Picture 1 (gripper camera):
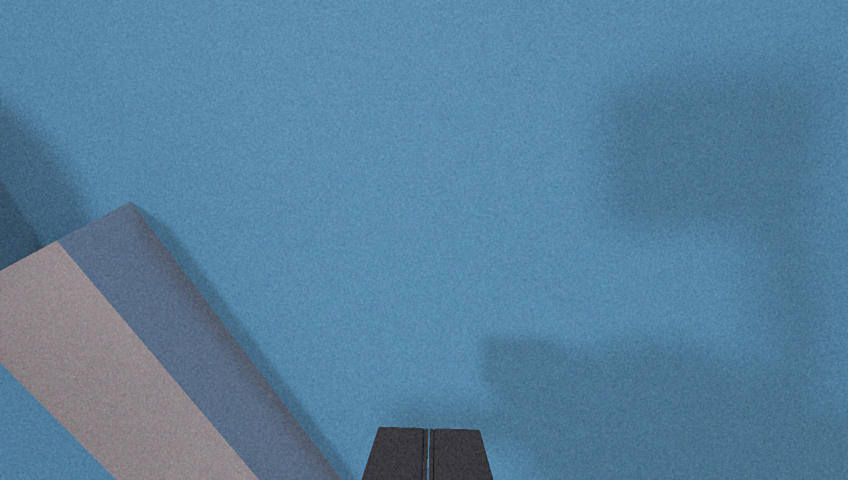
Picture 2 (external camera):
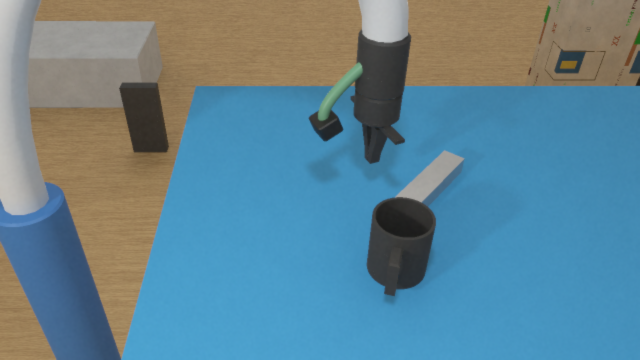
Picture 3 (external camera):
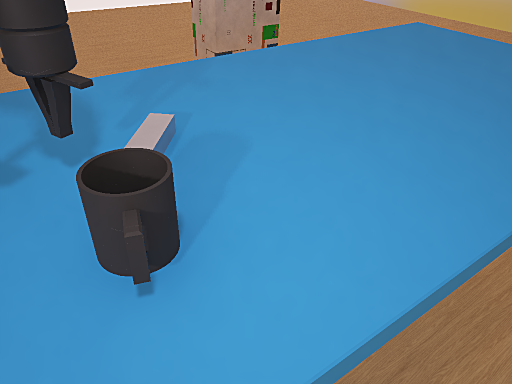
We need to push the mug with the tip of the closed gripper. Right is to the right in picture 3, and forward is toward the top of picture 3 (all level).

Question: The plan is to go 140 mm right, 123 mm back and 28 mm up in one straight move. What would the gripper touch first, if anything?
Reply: The mug
